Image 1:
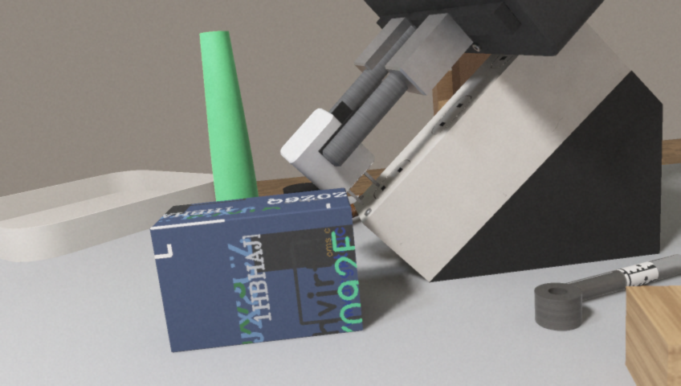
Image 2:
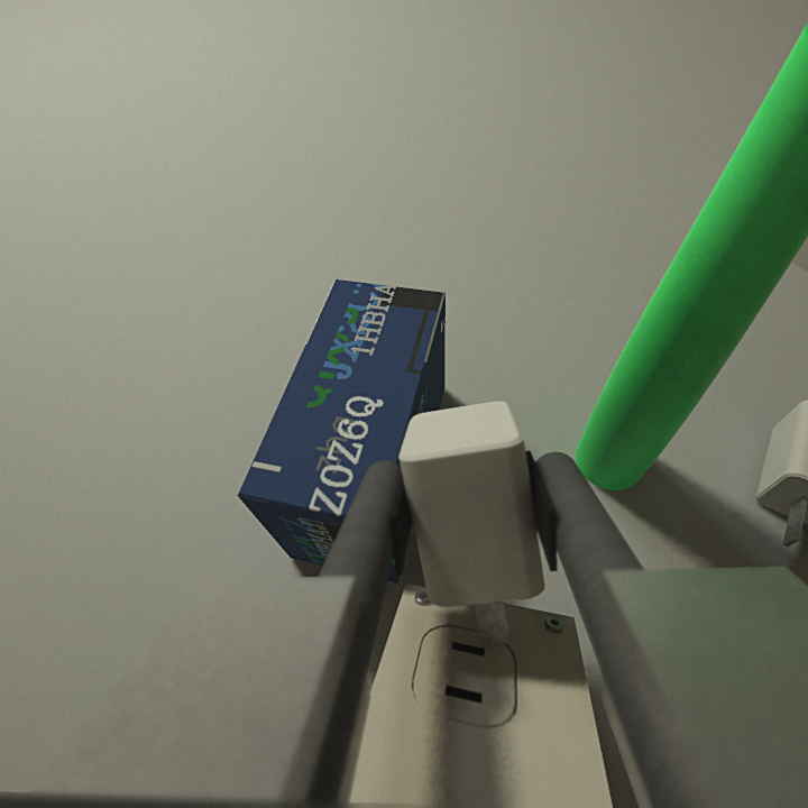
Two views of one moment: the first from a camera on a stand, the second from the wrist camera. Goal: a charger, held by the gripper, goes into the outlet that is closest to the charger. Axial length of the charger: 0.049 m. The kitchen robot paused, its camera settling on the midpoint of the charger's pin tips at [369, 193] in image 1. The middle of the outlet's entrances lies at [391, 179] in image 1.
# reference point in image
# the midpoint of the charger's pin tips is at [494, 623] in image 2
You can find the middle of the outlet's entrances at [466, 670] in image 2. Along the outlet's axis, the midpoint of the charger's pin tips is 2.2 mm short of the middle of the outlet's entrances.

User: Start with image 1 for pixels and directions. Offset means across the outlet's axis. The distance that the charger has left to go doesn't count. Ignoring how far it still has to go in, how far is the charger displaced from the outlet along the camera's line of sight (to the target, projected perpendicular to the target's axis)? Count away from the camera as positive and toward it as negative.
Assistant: +5.8 mm
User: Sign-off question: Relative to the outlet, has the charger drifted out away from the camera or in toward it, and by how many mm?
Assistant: Out away from the camera, 5.8 mm
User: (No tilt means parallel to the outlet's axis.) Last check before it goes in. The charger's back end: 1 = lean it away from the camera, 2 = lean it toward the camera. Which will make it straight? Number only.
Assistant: 1
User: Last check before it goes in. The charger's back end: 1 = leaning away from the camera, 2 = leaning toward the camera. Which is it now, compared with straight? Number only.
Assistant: 2
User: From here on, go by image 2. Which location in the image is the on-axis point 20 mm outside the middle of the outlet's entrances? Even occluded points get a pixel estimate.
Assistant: [478, 588]
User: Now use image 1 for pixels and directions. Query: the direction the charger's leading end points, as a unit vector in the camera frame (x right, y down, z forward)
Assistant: [0.66, 0.59, 0.47]
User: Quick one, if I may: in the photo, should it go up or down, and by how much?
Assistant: Up, 13.4 mm
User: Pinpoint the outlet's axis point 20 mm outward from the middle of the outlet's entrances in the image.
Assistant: [363, 153]
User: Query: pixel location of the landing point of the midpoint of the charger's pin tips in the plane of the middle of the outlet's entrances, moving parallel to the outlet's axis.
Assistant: [372, 196]
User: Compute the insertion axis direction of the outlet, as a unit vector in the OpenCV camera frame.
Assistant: [0.74, 0.65, 0.20]
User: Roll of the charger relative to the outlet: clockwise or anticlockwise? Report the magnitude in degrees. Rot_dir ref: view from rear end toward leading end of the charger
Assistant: Anticlockwise, 5.5 degrees
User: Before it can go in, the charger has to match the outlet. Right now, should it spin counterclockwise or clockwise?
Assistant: clockwise
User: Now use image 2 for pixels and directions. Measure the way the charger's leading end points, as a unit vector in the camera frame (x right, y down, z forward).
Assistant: [0.19, 0.95, 0.23]
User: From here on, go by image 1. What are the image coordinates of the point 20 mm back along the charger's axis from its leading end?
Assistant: [344, 170]
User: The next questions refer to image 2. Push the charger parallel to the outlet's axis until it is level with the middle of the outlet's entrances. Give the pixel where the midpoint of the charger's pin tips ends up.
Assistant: [492, 631]
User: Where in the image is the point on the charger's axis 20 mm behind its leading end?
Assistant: [480, 548]
